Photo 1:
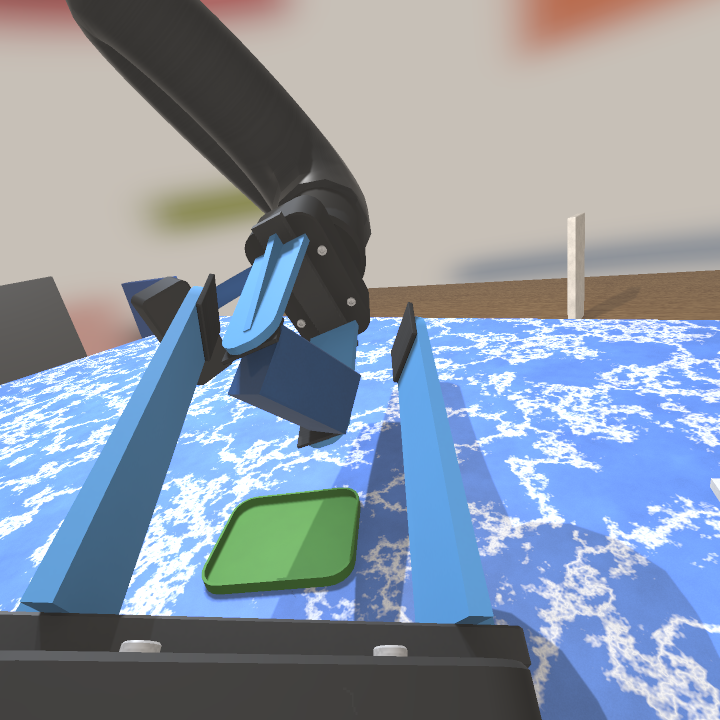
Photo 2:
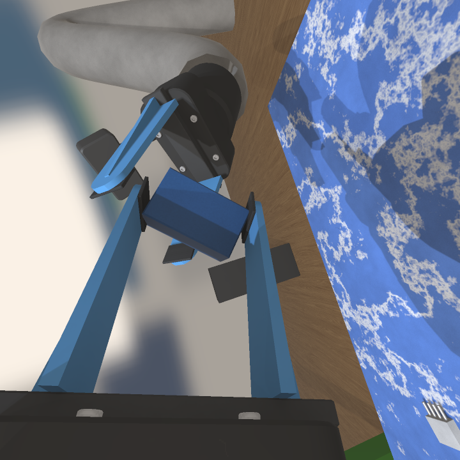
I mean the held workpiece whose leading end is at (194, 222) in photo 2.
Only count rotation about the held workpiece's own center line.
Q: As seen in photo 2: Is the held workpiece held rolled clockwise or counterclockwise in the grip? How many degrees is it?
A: Clockwise, 20°
